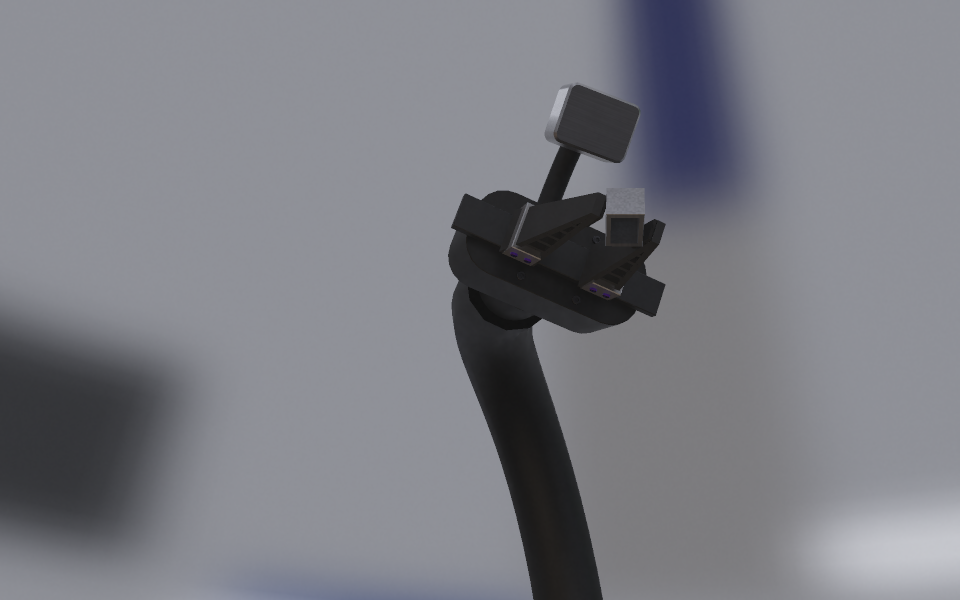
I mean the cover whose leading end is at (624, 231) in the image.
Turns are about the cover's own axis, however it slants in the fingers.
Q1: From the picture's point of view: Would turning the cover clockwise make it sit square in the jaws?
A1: yes
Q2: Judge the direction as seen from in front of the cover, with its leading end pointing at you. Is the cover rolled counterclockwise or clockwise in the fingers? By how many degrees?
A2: counterclockwise, 29°
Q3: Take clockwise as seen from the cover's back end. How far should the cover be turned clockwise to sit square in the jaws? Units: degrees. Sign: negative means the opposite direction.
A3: -29
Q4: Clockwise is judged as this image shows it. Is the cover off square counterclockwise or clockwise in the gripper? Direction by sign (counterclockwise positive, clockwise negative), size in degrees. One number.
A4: 29
